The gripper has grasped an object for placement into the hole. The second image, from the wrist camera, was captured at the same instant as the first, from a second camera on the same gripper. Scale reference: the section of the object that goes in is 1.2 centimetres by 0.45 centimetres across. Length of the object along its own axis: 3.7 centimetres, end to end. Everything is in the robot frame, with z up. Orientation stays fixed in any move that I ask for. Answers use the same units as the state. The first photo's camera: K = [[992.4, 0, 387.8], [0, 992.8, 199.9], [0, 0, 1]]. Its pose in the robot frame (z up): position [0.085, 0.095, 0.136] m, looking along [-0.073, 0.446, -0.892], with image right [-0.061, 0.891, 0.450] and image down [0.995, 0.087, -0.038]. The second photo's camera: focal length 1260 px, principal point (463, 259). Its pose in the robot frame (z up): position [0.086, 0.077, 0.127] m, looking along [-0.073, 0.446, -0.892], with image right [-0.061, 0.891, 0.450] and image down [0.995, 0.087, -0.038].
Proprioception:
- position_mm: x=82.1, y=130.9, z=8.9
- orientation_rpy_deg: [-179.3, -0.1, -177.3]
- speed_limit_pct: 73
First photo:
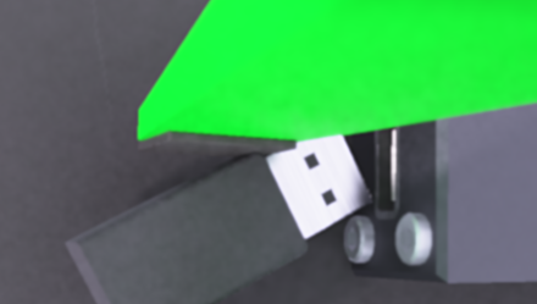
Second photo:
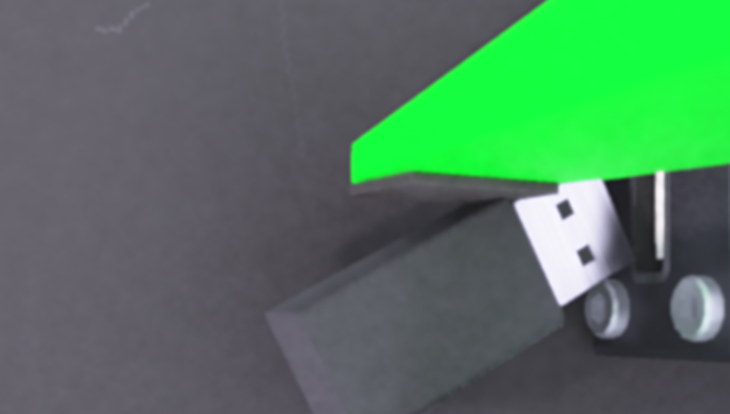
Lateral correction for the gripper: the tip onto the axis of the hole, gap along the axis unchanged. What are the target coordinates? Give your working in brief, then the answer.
Now at x=82.1, y=130.9, z=8.9
Move by x=0.2, y=0.0, z=0.0
x: 82.1 + 0.2 = 82.3
y: 130.9 + 0.0 = 130.9
z: 8.9 + 0.0 = 8.9
Answer: x=82.3, y=130.9, z=8.9
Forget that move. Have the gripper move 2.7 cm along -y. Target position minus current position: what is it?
x=0.0, y=-27.0, z=0.0
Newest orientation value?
[-179.3, -0.1, -177.3]
